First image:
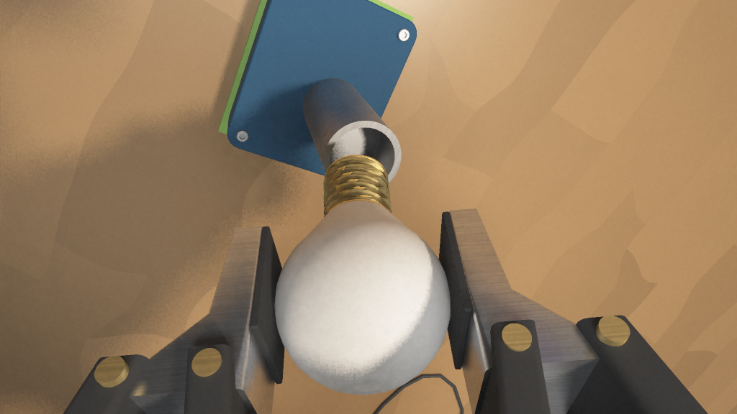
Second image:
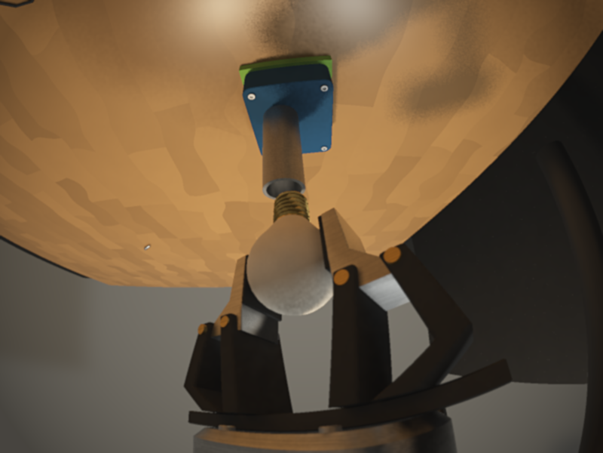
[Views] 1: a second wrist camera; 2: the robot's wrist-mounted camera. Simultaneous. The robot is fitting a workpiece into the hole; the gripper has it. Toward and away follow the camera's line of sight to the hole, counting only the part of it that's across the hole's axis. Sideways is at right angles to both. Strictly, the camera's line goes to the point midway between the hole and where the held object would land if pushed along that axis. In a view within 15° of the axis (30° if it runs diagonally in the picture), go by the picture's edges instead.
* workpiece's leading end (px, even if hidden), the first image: (355, 177)
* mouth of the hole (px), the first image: (363, 159)
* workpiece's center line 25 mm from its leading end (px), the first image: (360, 252)
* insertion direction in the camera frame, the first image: [-0.22, -0.44, 0.87]
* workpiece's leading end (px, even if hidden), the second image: (290, 203)
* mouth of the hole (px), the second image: (284, 190)
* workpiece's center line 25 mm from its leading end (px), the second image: (292, 242)
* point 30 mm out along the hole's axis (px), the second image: (287, 245)
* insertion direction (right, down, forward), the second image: [-0.08, -0.92, 0.39]
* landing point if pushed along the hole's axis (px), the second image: (289, 186)
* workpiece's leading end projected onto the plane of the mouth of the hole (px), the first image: (348, 164)
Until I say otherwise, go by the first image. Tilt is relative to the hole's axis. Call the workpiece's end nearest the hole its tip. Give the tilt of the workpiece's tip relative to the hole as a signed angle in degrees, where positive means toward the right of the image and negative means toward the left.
+16.5°
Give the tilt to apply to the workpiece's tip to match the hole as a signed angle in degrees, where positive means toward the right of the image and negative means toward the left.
-16.5°
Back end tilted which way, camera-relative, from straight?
Away from the camera.
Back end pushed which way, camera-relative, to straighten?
Toward the camera.
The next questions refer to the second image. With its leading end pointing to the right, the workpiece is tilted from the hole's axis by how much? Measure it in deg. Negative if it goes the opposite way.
1.3
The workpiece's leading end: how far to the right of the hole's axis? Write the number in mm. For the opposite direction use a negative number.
3.0
